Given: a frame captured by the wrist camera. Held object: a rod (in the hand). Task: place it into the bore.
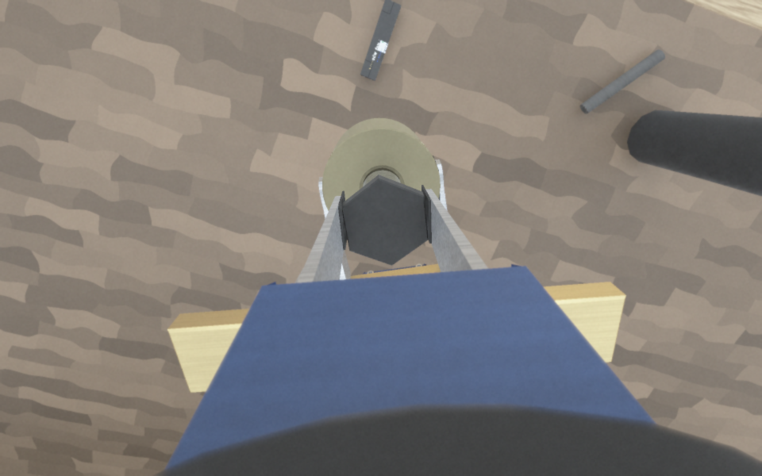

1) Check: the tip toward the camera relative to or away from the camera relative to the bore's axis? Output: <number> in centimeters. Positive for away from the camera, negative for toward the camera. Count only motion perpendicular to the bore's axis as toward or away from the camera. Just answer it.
-0.1
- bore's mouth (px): [382, 187]
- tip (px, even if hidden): [382, 189]
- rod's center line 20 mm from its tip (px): [383, 201]
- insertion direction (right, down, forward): [-0.02, -0.39, 0.92]
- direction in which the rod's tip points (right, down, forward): [-0.02, -0.39, 0.92]
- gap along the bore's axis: 0.6 cm
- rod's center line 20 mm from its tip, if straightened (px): [383, 201]
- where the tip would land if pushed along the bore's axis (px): [381, 185]
